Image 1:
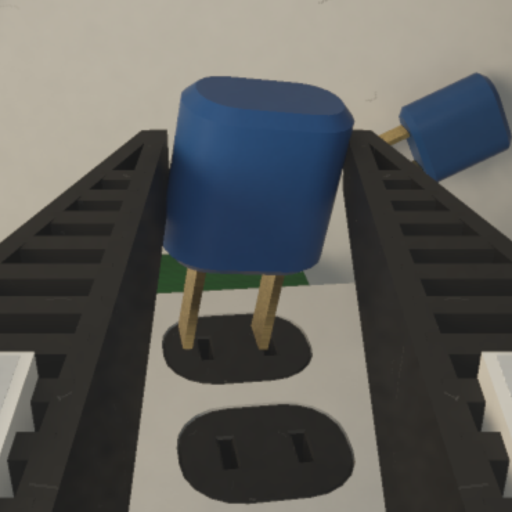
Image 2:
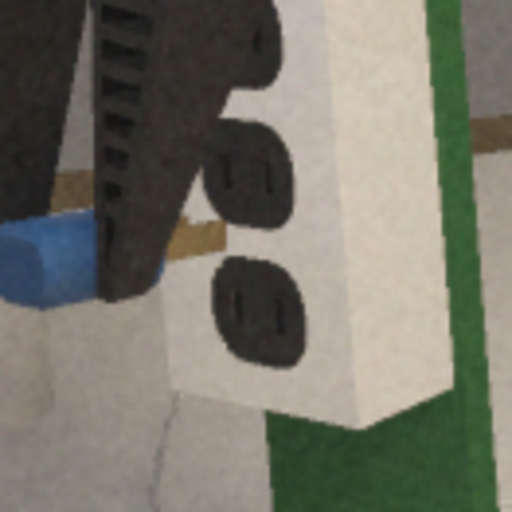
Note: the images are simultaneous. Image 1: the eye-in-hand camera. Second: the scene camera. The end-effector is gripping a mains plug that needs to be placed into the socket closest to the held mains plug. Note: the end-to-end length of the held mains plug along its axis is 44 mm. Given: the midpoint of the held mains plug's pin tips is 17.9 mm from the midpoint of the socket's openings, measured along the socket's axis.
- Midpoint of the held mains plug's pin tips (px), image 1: (222, 338)
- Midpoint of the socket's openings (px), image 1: (265, 448)
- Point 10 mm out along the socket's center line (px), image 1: (268, 401)
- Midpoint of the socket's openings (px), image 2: (245, 174)
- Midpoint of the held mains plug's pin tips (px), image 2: (207, 231)
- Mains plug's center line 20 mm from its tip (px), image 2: (123, 247)
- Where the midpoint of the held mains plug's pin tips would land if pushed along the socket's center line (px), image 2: (271, 210)
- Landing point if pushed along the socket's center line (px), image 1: (218, 424)

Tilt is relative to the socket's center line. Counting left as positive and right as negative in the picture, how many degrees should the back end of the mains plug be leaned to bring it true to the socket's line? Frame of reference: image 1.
7°

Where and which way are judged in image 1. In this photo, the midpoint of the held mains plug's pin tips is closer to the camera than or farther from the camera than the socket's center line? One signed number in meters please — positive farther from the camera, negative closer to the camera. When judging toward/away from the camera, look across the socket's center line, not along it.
0.0057

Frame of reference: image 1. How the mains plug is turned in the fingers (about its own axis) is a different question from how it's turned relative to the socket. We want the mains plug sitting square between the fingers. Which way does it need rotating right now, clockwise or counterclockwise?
It needs rotating clockwise, by 12°.

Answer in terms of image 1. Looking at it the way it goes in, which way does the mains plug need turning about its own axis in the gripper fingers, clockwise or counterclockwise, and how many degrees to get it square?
12° clockwise

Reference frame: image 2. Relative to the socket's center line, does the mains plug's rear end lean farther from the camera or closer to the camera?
Farther

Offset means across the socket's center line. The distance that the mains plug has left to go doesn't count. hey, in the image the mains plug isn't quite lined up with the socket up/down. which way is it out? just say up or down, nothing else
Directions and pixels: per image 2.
down

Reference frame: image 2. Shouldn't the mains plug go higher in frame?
Yes
